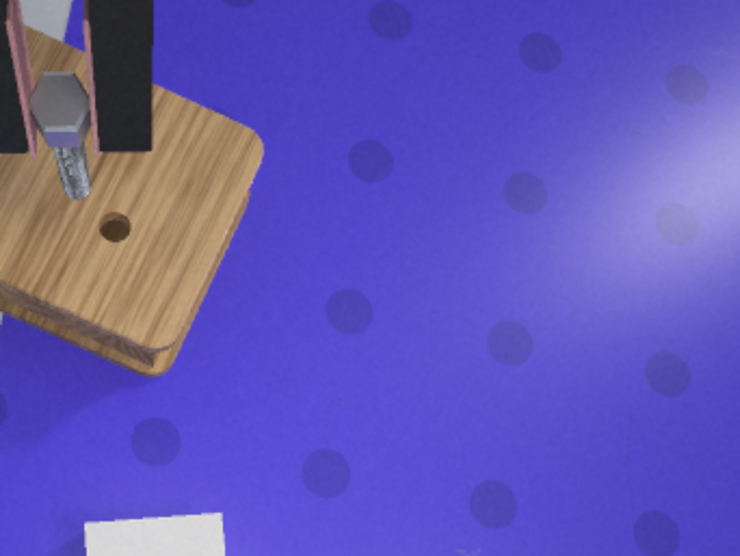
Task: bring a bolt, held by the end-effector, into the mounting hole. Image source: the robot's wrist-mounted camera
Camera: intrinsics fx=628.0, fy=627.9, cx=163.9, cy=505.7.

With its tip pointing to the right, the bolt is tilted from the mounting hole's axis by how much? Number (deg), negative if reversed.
2
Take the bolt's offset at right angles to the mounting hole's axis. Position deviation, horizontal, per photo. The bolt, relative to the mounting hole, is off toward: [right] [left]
Left
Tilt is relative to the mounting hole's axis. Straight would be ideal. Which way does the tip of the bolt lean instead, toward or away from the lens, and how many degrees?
Away from the lens, 11°
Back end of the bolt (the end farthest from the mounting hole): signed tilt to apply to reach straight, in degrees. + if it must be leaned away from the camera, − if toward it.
11°
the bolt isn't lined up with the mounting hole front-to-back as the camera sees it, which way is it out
forward, toward the camera
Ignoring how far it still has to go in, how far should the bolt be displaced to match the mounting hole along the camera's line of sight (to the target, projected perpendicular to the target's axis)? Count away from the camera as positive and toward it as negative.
+1 mm
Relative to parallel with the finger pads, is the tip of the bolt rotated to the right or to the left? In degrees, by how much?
0 degrees
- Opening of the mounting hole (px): (114, 227)
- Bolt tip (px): (77, 186)
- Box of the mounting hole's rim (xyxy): [98, 212, 130, 242]
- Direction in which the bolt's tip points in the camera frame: [-0.05, -0.06, 1.00]
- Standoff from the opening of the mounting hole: 16 mm
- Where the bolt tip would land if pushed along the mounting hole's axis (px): (82, 235)
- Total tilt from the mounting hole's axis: 11 degrees
